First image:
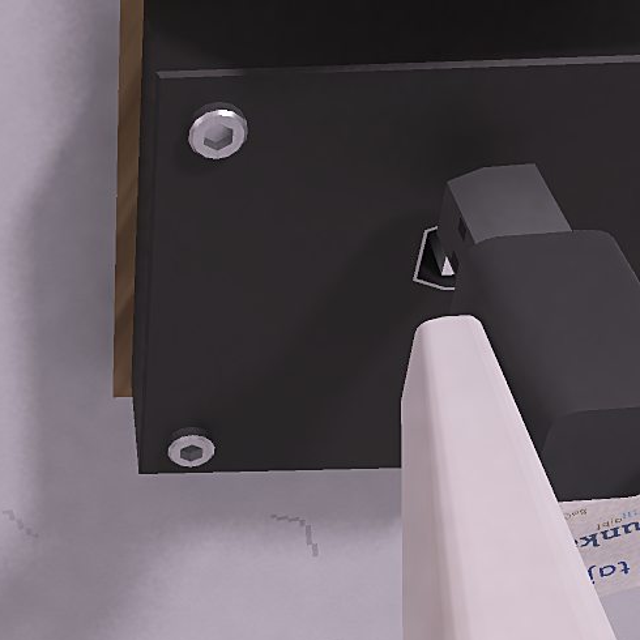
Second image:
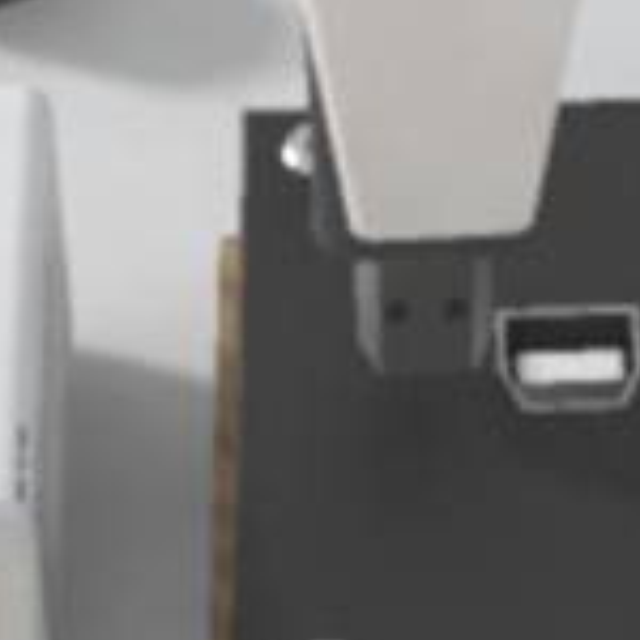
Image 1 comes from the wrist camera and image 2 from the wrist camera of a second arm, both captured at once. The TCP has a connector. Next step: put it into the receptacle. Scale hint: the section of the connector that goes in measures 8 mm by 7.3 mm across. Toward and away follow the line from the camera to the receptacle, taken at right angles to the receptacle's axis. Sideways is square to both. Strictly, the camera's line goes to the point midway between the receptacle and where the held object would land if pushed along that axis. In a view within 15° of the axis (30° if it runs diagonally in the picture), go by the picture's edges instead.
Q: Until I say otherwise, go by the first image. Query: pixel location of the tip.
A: (482, 202)

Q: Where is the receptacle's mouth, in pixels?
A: (461, 254)

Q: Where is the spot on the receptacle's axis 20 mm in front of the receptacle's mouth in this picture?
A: (519, 404)

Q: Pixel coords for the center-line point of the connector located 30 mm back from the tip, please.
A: (604, 452)

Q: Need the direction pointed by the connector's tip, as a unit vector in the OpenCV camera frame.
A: [-0.03, -0.70, 0.71]

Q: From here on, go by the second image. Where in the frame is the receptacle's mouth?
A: (570, 358)

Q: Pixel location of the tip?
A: (424, 333)

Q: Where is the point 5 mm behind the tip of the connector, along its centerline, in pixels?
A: (423, 275)

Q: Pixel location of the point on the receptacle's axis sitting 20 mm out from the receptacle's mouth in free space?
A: (576, 130)

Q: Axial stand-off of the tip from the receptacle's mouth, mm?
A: 4 mm

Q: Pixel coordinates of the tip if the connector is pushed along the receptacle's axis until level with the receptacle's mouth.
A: (425, 375)

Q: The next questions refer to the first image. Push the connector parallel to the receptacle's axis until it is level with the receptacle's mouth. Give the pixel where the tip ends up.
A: (471, 176)

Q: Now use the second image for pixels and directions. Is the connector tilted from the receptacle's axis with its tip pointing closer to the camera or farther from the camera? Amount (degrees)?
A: Closer, 2°

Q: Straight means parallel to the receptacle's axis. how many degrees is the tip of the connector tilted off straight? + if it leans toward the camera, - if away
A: +2°

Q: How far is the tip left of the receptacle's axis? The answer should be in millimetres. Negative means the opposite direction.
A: 9

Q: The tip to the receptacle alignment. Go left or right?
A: Right

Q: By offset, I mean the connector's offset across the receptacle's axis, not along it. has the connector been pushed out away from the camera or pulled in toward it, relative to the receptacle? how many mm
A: pulled in toward the camera, 1 mm

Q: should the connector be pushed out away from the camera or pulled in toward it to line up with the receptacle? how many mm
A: pushed out away from the camera, 1 mm

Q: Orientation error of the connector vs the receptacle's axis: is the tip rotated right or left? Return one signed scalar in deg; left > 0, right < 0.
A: -1

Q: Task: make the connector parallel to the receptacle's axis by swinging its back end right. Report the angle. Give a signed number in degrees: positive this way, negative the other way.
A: 1
